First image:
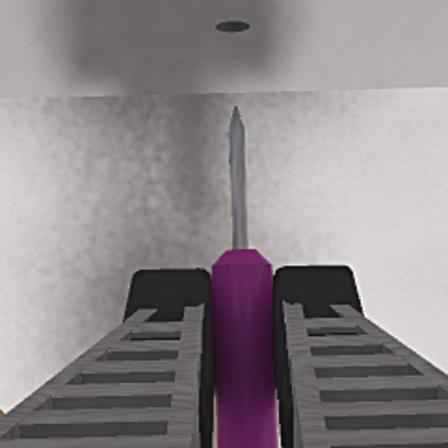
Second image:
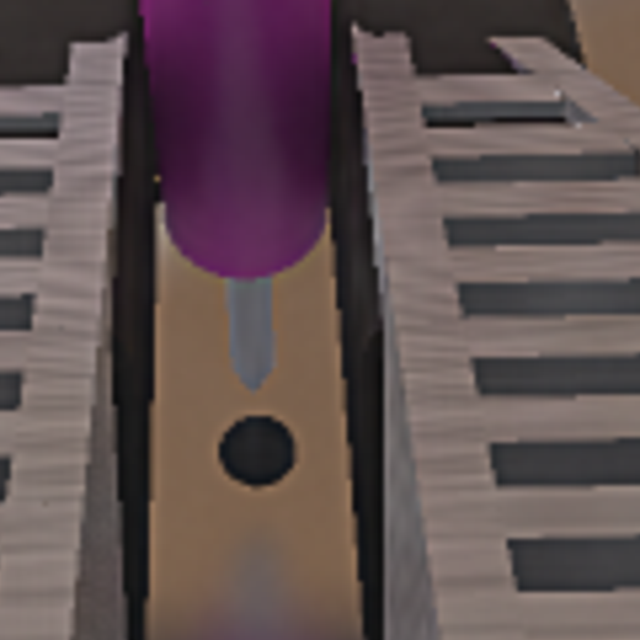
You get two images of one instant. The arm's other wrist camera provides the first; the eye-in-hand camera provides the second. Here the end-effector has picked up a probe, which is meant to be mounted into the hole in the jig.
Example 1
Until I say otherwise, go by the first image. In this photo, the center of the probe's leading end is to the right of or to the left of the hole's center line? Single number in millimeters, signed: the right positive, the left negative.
0.1
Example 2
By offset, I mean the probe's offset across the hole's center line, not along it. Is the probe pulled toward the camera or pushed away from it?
pulled
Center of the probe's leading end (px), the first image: [235, 106]
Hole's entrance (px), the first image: [232, 26]
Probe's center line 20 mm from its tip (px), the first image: [241, 271]
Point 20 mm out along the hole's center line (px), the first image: [237, 191]
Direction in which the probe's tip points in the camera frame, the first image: [-0.04, -1.00, -0.01]
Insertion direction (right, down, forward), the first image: [-0.03, -1.00, -0.01]
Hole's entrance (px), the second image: [257, 450]
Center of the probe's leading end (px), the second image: [253, 389]
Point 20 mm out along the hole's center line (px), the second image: [253, 280]
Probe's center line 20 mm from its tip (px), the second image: [245, 197]
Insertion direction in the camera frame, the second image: [0.01, 0.52, 0.85]
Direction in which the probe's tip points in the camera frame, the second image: [0.01, 0.52, 0.85]
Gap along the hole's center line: 9.8 mm
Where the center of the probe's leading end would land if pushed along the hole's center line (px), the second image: [256, 467]
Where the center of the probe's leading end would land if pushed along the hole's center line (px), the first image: [233, 24]
